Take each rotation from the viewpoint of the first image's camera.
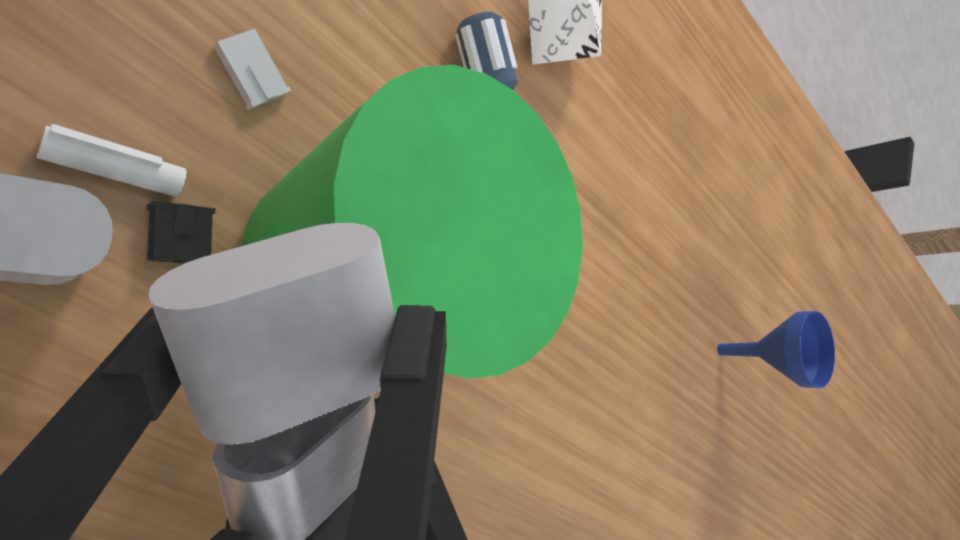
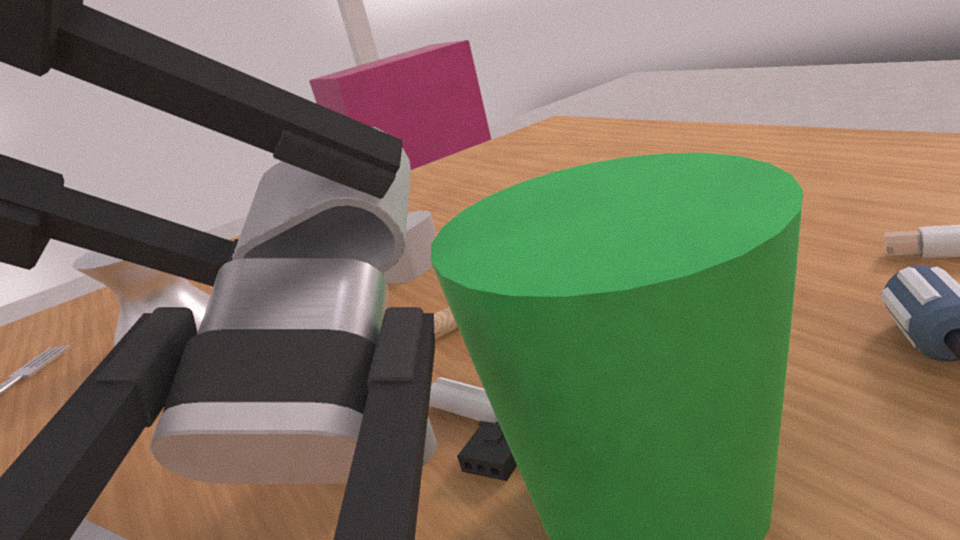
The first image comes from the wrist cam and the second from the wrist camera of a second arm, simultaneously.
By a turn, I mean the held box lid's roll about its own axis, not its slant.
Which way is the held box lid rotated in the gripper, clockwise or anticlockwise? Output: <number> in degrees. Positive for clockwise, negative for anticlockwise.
-30
